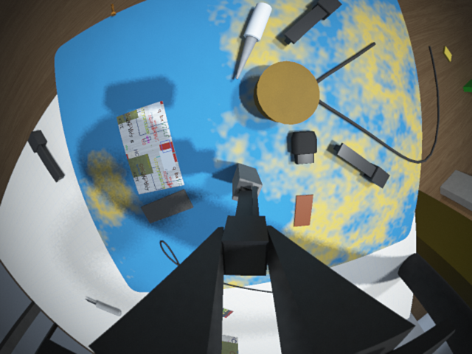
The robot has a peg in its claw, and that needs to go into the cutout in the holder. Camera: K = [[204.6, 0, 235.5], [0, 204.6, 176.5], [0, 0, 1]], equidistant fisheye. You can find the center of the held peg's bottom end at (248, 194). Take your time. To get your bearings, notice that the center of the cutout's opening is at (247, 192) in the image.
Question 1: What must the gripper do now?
Tilt the peg's rear end 4° to the right and 3° further from the camera, pivoting on its tip. Twist it 20° clockwise, as seen from its rear end. Shift the peg 1 mm further from the camera. Then slide it straight in.
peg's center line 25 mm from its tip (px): (247, 207)
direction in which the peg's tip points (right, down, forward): [0.07, -0.26, 0.96]
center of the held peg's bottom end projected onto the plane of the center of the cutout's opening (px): (247, 191)
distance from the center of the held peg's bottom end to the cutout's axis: 1 mm
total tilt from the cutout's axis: 5°
